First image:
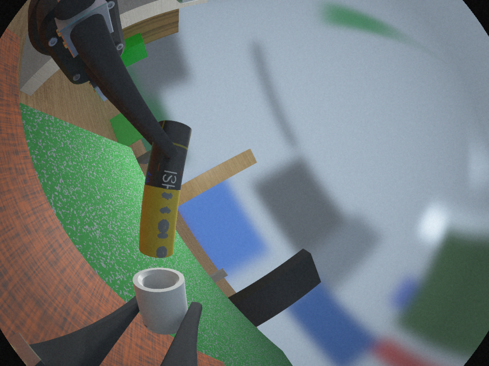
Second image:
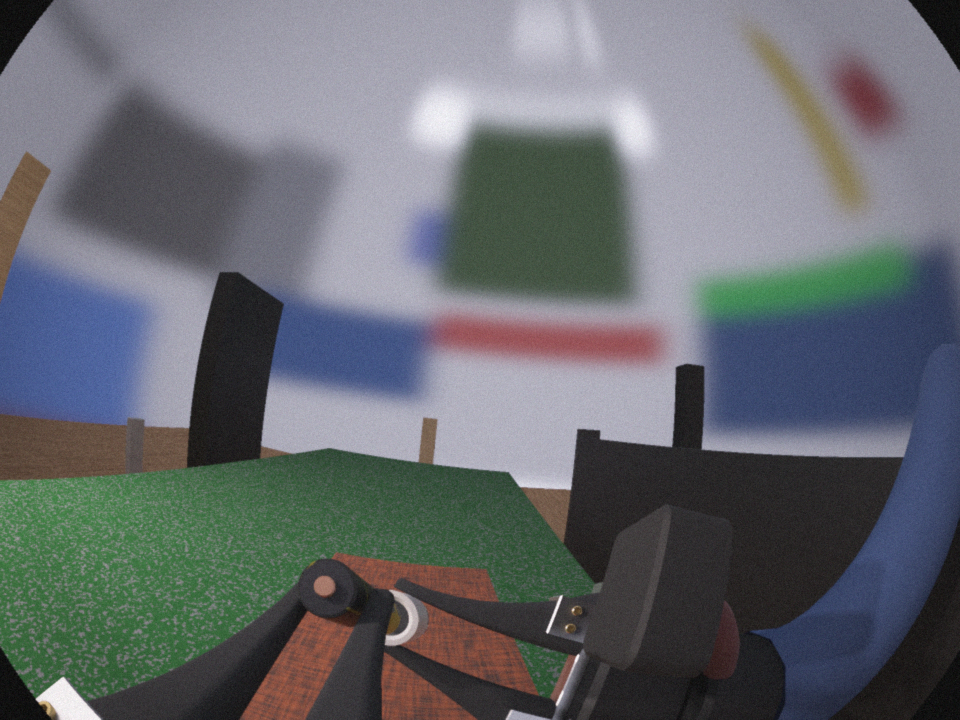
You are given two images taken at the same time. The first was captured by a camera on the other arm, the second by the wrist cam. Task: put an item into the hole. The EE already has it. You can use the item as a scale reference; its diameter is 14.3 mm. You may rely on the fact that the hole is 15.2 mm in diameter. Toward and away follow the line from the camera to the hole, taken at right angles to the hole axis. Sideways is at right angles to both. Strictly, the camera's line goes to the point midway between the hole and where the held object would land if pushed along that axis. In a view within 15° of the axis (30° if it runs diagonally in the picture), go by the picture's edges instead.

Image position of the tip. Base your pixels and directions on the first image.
[156, 251]

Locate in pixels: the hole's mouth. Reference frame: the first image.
[158, 278]

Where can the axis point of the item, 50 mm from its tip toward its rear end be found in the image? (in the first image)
[174, 126]

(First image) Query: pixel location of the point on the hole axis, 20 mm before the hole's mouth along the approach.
[154, 233]

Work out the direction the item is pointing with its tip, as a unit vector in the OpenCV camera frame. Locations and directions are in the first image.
[-0.16, 0.99, -0.05]

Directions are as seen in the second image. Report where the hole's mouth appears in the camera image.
[388, 617]

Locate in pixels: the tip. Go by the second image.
[380, 616]

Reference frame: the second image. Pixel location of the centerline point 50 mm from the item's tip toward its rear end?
[326, 587]

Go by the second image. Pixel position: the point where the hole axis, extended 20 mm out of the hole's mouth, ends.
[371, 617]

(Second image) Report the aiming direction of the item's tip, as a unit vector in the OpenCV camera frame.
[-0.02, 0.75, 0.66]

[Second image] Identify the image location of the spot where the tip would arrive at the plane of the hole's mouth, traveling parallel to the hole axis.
[390, 616]

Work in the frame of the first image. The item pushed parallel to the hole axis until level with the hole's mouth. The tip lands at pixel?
[159, 278]

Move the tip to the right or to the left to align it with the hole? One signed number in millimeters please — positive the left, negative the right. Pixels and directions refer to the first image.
+0.3

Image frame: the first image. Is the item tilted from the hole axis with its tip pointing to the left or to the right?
Left

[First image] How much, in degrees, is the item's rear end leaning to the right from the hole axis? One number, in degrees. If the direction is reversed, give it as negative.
+6.6

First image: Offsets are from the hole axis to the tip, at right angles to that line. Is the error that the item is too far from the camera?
No
